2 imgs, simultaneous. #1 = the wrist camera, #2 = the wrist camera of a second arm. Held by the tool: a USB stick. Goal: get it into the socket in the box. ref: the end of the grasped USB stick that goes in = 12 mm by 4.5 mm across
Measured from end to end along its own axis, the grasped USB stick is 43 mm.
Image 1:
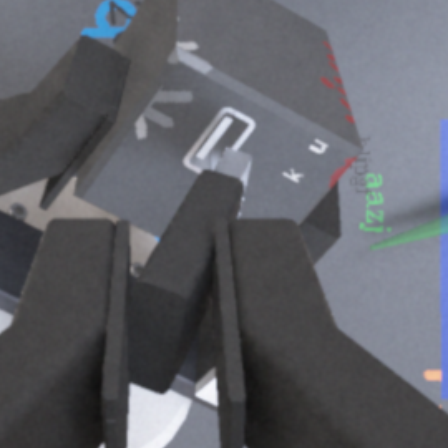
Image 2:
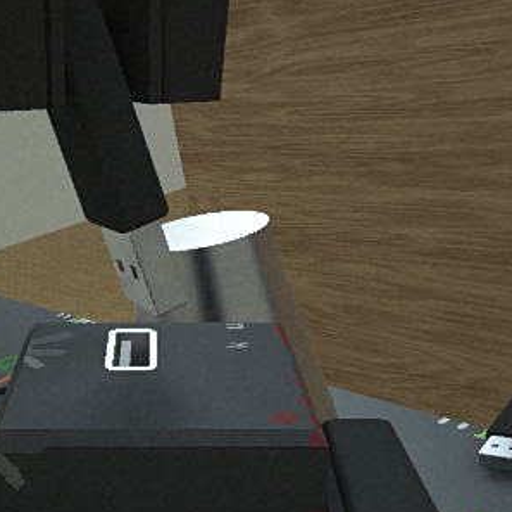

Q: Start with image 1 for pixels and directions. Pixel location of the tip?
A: (232, 182)
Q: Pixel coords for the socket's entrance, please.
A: (218, 143)
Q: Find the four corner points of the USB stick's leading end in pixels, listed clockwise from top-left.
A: (226, 146), (252, 154), (239, 218), (213, 209)
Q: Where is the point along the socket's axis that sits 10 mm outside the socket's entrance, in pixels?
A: (220, 178)
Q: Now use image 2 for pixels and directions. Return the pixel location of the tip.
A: (156, 301)
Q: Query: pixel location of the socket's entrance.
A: (131, 348)
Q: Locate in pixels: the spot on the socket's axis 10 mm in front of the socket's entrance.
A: (131, 278)
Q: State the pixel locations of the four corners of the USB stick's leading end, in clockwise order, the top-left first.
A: (125, 299), (154, 286), (189, 302), (158, 317)
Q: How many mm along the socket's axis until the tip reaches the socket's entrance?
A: 7 mm
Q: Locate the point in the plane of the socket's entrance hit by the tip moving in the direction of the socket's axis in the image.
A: (156, 352)
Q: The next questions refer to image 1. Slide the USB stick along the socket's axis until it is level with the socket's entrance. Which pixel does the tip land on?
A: (230, 157)
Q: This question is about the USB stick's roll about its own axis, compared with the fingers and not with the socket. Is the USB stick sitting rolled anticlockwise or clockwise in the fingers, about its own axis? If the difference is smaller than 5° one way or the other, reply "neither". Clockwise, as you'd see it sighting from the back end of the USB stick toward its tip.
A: clockwise
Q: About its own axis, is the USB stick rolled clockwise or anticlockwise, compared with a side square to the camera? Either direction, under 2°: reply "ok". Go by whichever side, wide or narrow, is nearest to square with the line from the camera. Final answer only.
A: anticlockwise
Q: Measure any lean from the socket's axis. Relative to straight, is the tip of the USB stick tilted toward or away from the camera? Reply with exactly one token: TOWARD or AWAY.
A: AWAY
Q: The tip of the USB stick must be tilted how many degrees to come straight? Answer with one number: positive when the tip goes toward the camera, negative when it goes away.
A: +11°
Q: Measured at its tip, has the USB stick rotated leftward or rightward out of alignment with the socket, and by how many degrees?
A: Rightward, 15°
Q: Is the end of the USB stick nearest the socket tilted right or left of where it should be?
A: right
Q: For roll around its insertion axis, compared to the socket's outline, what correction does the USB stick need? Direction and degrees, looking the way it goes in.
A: Clockwise 23°
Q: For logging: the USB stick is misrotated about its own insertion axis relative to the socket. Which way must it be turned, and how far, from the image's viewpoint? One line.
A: clockwise 23 degrees
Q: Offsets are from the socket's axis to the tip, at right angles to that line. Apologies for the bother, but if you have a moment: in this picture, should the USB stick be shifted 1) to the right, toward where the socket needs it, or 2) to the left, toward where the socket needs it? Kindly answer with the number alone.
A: 2
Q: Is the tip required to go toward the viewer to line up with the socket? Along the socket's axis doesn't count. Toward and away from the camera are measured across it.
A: yes
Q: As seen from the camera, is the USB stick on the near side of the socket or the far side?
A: far
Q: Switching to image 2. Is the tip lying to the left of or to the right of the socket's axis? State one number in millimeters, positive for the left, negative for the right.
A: -3
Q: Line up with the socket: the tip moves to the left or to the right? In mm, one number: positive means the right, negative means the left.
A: -3
